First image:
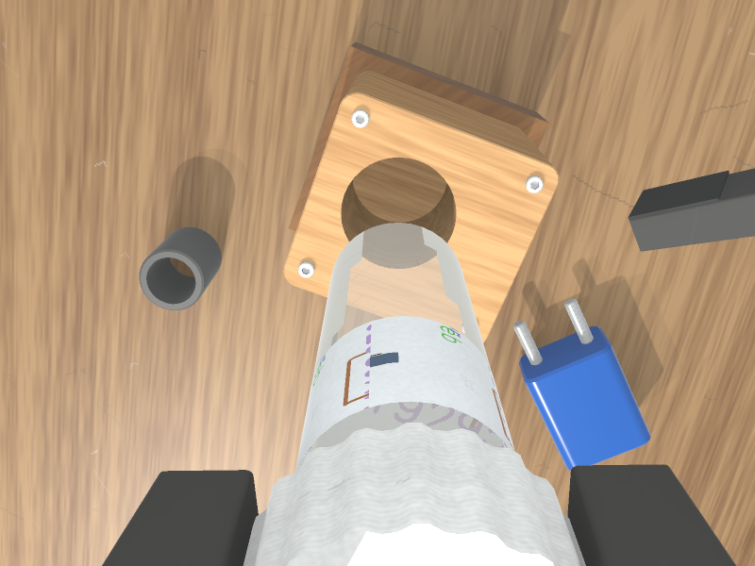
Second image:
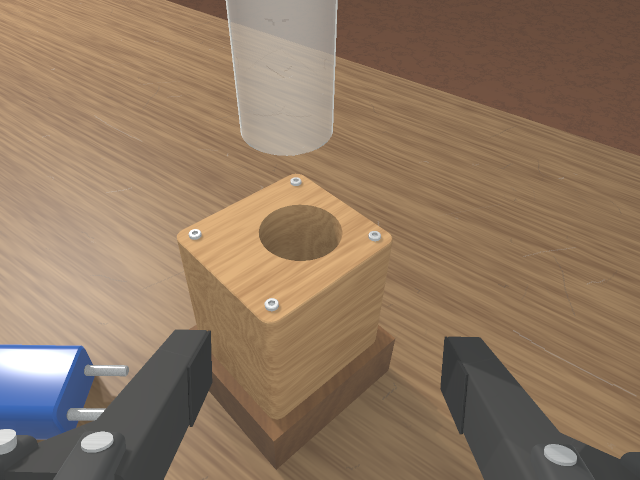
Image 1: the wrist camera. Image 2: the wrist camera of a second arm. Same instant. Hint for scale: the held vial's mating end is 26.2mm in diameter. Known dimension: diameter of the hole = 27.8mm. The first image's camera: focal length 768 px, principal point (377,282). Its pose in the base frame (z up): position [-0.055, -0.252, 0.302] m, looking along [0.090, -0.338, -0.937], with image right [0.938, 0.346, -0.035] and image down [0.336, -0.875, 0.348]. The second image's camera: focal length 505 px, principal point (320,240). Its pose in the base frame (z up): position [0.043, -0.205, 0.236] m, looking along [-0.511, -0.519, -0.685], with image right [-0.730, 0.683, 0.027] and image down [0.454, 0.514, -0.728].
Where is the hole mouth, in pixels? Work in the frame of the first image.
(398,214)
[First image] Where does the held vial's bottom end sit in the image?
(397,284)
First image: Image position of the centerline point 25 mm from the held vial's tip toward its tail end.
(399,337)
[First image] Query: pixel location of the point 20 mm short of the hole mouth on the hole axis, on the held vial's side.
(397,239)
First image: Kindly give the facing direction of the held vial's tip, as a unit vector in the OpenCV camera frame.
[0.01, -0.35, 0.94]
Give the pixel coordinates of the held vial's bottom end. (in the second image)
(287,131)
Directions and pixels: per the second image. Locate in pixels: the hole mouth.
(300,231)
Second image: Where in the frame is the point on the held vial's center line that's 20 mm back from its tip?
(284,64)
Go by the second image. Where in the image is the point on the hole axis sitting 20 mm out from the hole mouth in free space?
(300,182)
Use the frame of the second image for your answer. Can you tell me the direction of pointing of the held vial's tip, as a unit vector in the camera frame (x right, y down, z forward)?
[-0.01, 0.71, 0.70]
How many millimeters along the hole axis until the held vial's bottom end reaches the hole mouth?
36.6 mm
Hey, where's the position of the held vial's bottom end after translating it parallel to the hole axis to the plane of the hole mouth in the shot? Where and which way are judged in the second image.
(289,227)
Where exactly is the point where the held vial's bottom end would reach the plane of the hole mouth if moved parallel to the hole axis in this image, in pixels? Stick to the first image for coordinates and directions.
(398,232)
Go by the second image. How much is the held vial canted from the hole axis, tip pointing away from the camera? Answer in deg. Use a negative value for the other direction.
1
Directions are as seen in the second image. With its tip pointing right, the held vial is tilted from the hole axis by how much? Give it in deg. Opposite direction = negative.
1
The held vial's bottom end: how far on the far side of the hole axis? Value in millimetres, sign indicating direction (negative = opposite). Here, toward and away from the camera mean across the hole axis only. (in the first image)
4.3
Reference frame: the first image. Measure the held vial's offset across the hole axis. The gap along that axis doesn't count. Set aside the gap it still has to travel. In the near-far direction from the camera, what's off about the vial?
It's too far from the camera.
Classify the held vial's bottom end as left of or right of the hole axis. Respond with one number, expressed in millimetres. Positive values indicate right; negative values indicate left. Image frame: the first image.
0.2
